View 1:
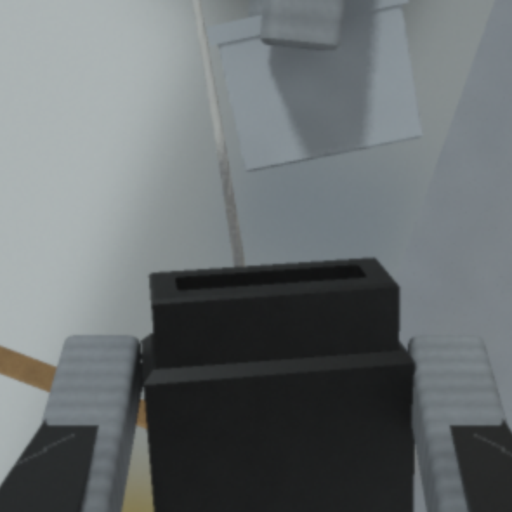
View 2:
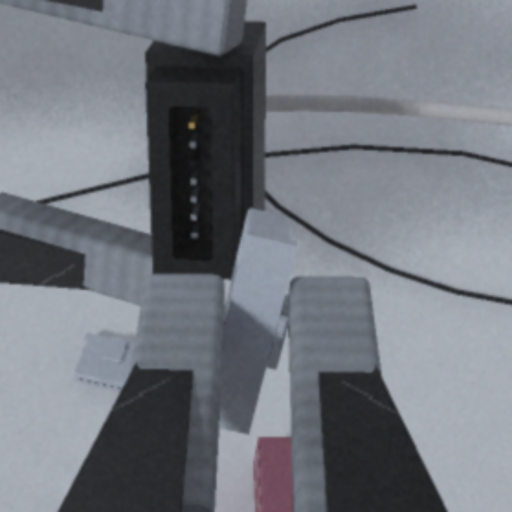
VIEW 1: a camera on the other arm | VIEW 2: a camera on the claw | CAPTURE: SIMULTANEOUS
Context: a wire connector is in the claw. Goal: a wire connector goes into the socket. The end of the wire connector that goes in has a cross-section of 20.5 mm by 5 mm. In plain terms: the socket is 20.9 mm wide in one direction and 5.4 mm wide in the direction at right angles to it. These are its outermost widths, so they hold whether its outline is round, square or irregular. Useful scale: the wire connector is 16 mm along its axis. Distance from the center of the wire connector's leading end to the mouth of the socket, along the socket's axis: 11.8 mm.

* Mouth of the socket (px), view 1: [270, 277]
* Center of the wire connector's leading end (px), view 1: [334, 152]
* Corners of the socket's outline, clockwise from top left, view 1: [174, 277], [358, 264], [368, 277], [177, 291]
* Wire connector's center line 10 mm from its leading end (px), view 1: [317, 64]
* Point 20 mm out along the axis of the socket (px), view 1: [263, 92]
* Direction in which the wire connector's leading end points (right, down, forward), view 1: [0.21, 0.93, 0.29]
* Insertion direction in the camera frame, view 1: [0.03, 0.93, 0.36]
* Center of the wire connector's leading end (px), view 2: [249, 292]
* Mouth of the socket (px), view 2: [191, 185]
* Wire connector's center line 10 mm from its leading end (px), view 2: [248, 318]
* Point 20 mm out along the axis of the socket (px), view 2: [165, 249]
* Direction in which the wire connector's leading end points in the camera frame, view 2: [0.01, -0.28, 0.96]
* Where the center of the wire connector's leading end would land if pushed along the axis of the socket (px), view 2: [258, 252]
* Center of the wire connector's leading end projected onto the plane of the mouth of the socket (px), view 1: [335, 251]
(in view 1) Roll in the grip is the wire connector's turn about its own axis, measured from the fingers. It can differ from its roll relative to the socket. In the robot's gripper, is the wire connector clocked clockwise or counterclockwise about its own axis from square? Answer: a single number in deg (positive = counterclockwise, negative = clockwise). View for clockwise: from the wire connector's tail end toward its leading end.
-13
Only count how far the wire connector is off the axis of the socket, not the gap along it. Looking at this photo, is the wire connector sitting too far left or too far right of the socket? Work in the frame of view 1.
It's sitting too far right.
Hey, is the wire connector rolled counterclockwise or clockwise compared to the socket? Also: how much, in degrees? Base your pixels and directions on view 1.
13 deg clockwise
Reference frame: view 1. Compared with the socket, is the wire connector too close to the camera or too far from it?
Too far
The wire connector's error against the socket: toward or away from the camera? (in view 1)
Away
